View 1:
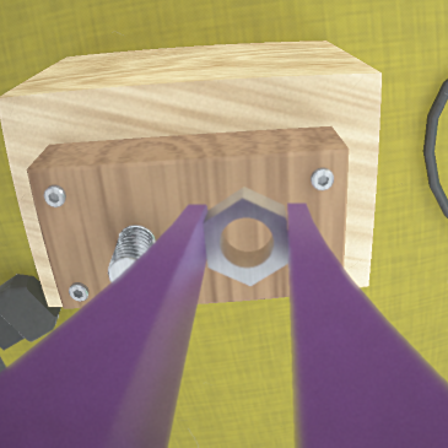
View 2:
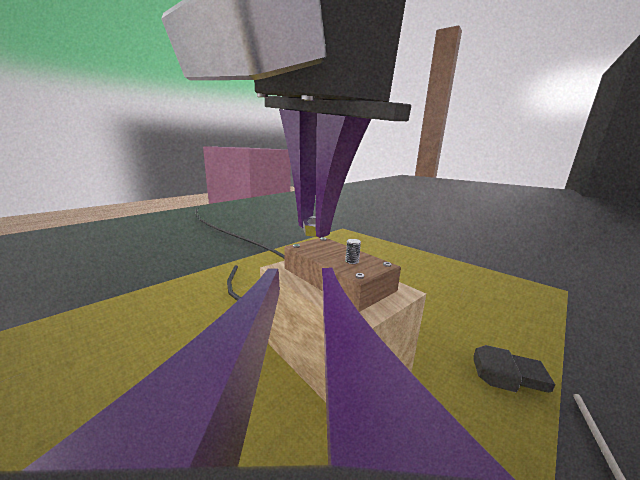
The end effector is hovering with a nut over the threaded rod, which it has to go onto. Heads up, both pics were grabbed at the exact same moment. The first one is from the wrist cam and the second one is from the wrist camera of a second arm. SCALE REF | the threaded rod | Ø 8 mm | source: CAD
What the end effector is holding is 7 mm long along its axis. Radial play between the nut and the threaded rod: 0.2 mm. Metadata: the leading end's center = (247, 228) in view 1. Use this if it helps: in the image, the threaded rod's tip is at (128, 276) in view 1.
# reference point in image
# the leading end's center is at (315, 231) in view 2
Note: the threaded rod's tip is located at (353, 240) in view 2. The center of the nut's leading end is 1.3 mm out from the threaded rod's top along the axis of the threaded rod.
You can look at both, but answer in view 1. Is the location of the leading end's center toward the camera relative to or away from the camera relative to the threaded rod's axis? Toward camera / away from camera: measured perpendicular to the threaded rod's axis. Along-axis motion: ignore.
Toward
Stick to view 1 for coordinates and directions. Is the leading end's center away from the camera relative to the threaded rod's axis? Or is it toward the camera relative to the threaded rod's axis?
Toward
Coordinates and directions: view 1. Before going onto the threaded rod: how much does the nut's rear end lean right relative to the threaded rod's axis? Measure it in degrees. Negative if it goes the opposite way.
-7
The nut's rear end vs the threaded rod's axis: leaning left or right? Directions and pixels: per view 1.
Left
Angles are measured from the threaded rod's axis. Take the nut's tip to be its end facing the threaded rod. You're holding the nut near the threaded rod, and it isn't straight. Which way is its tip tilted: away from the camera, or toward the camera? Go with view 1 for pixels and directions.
away
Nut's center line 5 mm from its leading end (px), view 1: (247, 239)
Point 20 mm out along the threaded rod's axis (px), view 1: (111, 352)
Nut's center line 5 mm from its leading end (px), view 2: (314, 223)
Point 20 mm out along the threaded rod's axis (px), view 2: (356, 205)
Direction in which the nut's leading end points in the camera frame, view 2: [0.03, 0.87, 0.49]
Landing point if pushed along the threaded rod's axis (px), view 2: (315, 233)
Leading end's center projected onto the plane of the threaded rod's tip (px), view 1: (247, 224)
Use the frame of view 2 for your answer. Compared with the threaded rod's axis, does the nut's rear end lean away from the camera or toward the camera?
Toward
